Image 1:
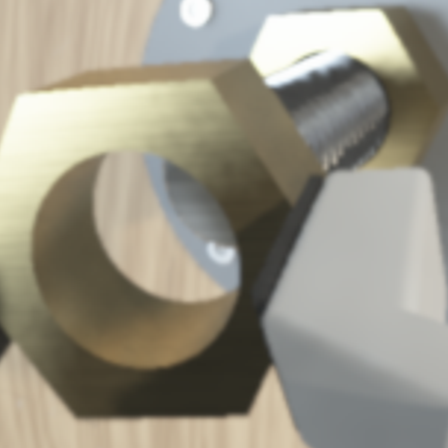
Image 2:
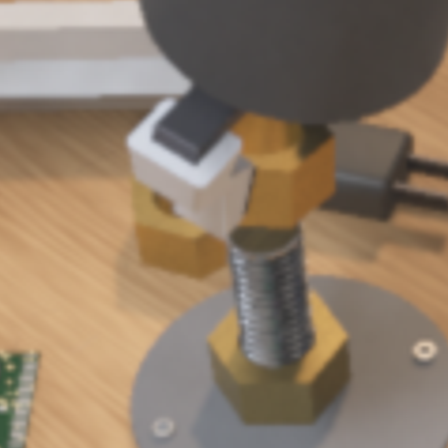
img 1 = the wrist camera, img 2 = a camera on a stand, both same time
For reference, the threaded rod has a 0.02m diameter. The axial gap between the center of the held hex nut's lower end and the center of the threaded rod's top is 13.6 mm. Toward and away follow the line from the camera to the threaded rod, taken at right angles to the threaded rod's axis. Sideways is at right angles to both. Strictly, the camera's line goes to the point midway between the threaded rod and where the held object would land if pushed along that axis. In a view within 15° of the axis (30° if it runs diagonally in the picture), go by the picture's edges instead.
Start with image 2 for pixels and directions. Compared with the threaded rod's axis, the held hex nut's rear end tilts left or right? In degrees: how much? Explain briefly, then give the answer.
Leading end at [259, 188]
10 mm back along its center line: [259, 155]
If it were straight, that would be at [255, 159]
The difference has a component of 4.1 px right
At about 4.12 px/mm, that's 4.1 / 4.12 = 1.0 mm
Its rear end leans asin(1.0 / 10) = 6° that way, so its leading end points left
Final answer: 6° right
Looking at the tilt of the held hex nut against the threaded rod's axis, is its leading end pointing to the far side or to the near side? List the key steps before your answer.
Leading end at [259, 188]
10 mm back along its center line: [259, 155]
If it were straight, that would be at [255, 159]
The difference has a component of 4.1 px to the far side
At about 2.81 px/mm, that's 4.1 / 2.81 = 1.5 mm
Its rear end leans asin(1.5 / 10) = 9° that way, so its leading end points to the near side
Final answer: Near side
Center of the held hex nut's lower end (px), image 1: [181, 210]
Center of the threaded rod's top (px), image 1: [229, 176]
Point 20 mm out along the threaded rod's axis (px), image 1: [153, 228]
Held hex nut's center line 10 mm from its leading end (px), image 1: [153, 239]
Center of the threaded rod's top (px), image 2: [263, 228]
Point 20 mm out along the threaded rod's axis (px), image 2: [256, 170]
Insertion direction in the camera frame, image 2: [0.04, 0.67, 0.74]
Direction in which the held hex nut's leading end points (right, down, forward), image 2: [-0.04, 0.78, 0.63]
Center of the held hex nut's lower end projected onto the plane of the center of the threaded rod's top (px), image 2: [264, 228]
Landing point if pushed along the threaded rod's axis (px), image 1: [230, 177]
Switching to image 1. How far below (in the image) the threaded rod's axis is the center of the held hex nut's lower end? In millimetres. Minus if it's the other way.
0.2
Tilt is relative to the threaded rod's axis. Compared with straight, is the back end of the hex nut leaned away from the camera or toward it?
Toward the camera
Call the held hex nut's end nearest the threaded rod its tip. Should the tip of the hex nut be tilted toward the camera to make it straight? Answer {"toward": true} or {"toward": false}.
{"toward": true}
